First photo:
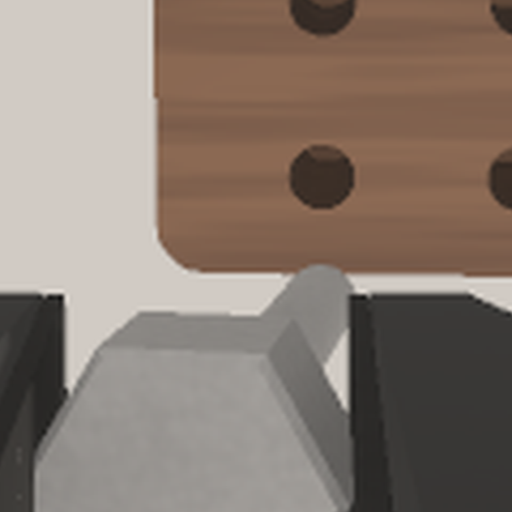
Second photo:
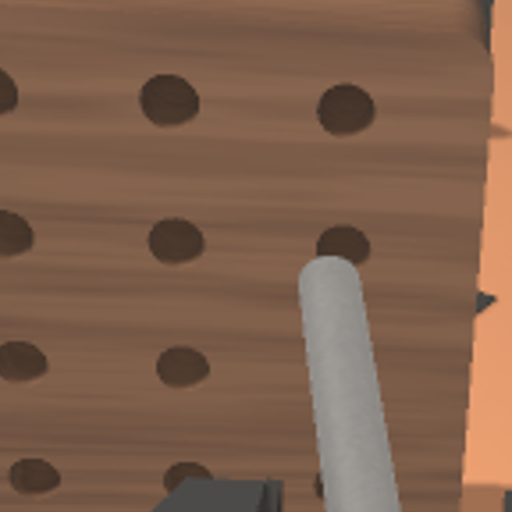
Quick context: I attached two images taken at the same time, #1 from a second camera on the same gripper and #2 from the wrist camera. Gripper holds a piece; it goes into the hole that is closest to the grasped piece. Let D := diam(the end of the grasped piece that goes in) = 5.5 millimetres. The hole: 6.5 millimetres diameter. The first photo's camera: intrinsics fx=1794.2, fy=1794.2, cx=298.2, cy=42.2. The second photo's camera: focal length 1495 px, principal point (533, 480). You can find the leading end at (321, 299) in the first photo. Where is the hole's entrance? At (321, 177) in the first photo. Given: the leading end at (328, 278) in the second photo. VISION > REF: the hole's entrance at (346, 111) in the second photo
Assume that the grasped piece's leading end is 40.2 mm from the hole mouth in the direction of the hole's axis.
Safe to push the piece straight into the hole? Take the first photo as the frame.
No. Swing the piece's tail end 6° right and 6° down in the image, pivoting on its leading end. Move the piece 1.1 mm left. Then guide it straight in.
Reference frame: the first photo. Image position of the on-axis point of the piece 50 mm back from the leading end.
(183, 492)
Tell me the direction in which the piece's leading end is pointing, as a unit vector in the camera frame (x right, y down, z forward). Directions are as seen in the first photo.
[0.15, -0.04, 0.99]
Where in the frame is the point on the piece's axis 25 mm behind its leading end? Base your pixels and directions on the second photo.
(355, 458)
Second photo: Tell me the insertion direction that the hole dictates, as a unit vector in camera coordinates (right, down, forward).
[-0.09, -0.58, 0.81]
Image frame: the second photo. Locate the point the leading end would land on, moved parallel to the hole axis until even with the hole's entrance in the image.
(336, 109)
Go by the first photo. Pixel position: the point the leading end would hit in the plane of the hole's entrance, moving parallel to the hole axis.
(333, 179)
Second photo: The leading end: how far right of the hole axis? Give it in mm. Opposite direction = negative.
-1.1
